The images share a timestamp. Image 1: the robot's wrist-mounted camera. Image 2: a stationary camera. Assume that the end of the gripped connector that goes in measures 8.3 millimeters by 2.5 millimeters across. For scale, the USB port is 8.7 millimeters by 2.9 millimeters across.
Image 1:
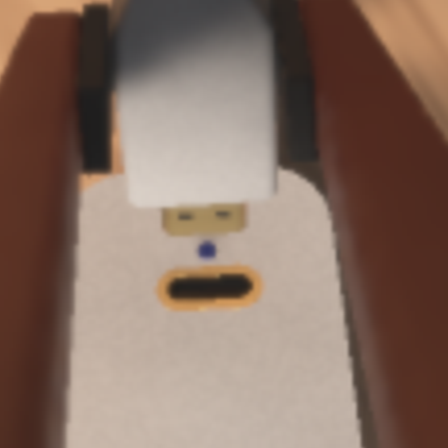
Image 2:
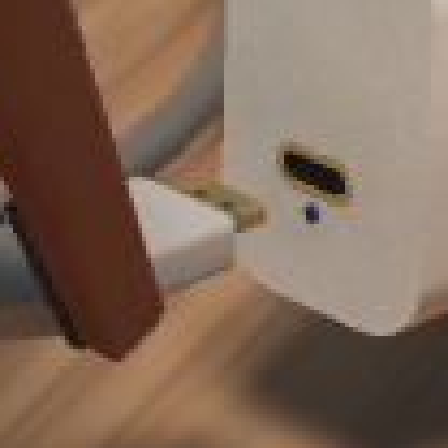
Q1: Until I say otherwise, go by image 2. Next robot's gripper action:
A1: It's lined up and straight, so guide it straight in.
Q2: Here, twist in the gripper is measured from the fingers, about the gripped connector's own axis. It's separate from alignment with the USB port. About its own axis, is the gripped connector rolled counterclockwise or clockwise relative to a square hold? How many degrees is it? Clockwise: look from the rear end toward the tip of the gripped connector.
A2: 0 degrees
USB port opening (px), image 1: [209, 287]
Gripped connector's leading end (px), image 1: [205, 225]
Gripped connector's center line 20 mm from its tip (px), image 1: [195, 93]
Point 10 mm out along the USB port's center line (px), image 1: [205, 228]
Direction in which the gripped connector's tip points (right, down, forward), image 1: [0.08, 0.76, 0.64]
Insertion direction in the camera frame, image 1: [0.08, 0.76, 0.64]
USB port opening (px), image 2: [314, 174]
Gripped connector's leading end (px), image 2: [238, 202]
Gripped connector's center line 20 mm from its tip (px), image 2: [87, 258]
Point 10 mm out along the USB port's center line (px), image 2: [242, 200]
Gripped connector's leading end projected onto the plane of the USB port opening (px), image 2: [314, 174]
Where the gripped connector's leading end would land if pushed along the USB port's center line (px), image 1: [209, 287]
